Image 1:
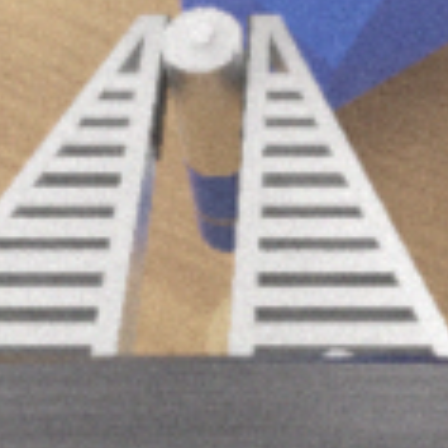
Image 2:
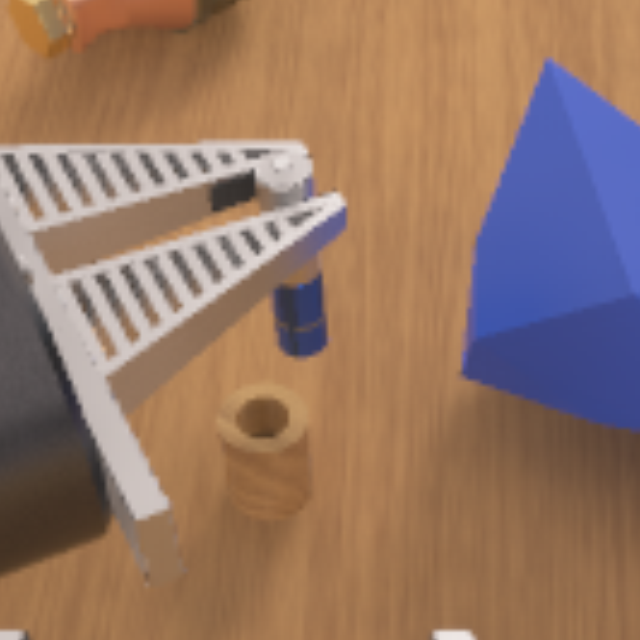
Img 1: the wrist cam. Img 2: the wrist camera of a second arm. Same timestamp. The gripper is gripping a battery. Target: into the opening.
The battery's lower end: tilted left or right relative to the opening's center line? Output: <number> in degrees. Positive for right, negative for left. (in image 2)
1
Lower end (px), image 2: (302, 340)
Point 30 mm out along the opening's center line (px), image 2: (250, 315)
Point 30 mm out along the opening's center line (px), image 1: (257, 227)
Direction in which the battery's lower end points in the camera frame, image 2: [0.04, 0.59, 0.81]
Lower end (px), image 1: (232, 223)
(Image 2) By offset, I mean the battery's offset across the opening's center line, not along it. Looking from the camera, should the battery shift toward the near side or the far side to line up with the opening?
Near side
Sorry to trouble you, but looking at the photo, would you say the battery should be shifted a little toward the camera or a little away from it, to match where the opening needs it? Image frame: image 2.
toward
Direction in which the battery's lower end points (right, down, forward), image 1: [0.03, 0.72, 0.69]
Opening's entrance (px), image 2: (262, 417)
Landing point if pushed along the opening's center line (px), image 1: (236, 264)
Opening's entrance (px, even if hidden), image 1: (266, 335)
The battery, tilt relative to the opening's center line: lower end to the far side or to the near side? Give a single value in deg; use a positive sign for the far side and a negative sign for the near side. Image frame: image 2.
-1
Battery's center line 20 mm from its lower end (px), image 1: (219, 147)
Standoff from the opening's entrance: 12 mm
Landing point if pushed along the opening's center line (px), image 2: (305, 379)
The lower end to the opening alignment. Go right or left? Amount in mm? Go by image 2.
Left, 10 mm
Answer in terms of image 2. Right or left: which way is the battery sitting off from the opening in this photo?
right
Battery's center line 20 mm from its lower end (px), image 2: (294, 267)
